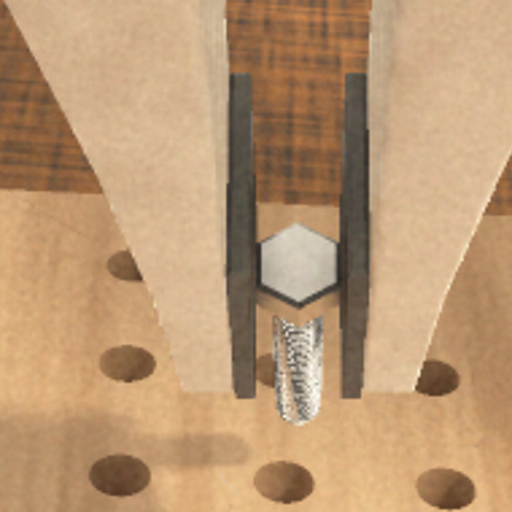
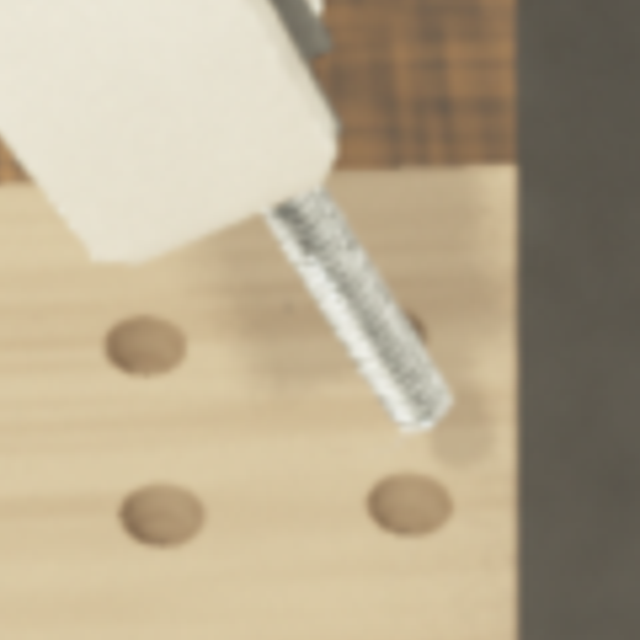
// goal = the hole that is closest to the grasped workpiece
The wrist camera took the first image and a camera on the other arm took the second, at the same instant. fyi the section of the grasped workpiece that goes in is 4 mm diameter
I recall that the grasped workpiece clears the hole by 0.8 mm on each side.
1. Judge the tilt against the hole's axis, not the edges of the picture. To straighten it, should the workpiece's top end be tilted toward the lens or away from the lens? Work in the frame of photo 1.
Away from the lens, 28 degrees.
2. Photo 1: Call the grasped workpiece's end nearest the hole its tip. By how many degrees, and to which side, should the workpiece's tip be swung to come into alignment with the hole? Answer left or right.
2 degrees, left
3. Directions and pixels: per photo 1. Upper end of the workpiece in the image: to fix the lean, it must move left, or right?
right
